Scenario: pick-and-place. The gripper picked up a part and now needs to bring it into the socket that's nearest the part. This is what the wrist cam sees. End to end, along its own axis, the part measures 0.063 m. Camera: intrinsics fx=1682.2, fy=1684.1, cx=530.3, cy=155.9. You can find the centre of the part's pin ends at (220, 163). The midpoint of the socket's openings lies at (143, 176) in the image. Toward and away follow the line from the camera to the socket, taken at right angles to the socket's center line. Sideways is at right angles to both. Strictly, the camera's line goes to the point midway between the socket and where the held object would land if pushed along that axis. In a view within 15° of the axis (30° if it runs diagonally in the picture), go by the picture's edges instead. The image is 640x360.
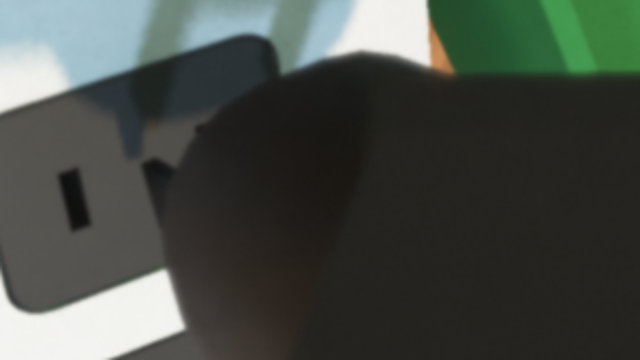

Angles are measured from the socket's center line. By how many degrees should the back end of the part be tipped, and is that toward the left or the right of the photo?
12°, toward the left.

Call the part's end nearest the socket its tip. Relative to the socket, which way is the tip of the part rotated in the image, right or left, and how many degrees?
Left, 12 degrees

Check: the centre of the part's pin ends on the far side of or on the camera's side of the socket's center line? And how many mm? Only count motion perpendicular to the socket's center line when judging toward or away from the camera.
0 mm

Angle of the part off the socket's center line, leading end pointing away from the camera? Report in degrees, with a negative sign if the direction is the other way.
12

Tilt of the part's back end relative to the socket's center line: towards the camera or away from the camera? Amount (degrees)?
12° towards

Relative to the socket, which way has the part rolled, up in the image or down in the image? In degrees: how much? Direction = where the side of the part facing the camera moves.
0°

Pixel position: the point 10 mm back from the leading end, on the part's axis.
(275, 193)

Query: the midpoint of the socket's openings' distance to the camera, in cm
15.5 cm

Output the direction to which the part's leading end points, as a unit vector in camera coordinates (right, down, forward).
[-0.60, -0.25, 0.76]

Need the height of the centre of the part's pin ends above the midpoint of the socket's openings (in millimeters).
5

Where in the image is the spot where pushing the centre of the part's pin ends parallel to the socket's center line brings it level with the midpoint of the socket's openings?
(197, 133)

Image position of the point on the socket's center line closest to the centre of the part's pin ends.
(164, 206)
